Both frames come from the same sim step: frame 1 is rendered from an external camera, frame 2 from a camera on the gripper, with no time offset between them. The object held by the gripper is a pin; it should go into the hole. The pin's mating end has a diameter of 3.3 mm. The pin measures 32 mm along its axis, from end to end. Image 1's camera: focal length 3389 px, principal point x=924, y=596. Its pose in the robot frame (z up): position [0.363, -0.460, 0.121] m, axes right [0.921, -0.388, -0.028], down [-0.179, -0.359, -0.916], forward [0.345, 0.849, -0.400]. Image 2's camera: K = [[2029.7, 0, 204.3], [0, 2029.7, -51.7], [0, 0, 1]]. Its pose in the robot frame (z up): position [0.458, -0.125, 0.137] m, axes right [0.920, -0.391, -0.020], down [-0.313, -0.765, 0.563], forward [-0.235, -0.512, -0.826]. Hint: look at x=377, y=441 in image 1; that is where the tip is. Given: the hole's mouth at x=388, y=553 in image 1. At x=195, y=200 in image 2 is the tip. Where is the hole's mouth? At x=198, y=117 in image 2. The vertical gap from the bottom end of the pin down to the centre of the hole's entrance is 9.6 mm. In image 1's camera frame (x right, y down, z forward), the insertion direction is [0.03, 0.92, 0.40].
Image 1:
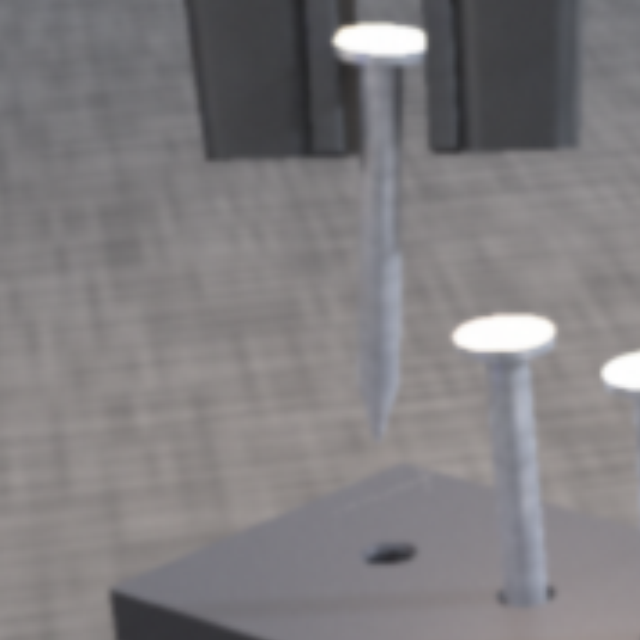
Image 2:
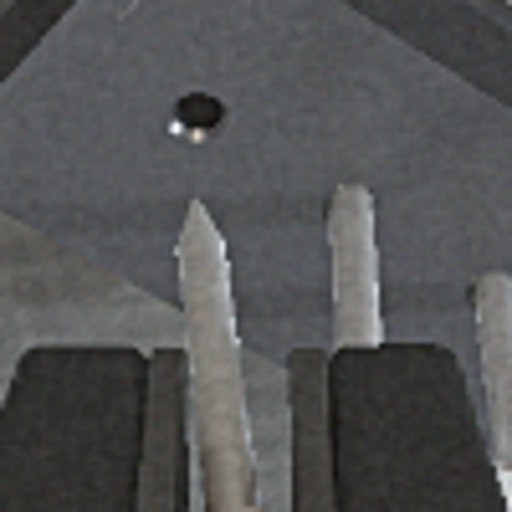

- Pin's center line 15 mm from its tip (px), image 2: x=213, y=351
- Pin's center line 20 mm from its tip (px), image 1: x=380, y=196
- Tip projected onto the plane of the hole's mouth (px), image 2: x=198, y=116
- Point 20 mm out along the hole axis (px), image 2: x=191, y=303
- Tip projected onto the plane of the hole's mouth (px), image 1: x=388, y=553
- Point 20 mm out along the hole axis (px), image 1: x=364, y=315
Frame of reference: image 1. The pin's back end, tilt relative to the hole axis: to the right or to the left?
Right
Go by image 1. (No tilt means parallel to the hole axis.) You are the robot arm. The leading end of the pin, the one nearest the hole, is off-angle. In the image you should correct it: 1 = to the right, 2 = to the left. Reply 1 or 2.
1
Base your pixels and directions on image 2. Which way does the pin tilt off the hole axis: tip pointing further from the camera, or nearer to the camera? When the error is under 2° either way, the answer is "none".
none
